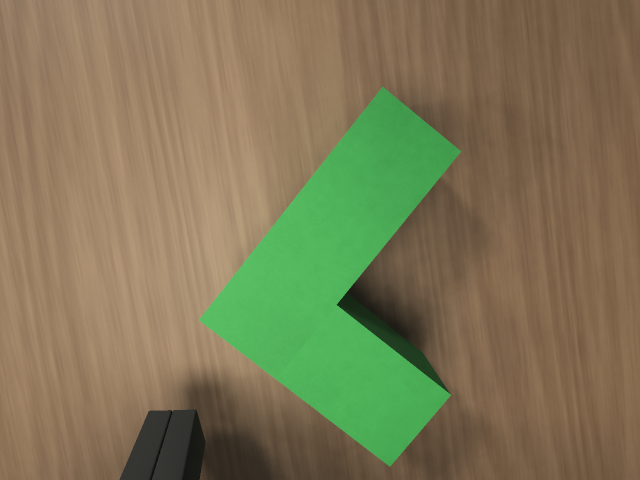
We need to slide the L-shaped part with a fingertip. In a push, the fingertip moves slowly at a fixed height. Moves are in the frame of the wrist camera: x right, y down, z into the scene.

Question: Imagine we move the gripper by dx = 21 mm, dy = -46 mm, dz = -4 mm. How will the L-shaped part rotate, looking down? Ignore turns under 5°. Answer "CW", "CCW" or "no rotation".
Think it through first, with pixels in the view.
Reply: The push goes from [177, 427] to [246, 272].
In the view, it goes mostly up.
The center of mass is at [337, 278].
The push's line passes left of the center of mass.
Pushing up, left of the center of mass, turns it clockwise.
Answer: CW
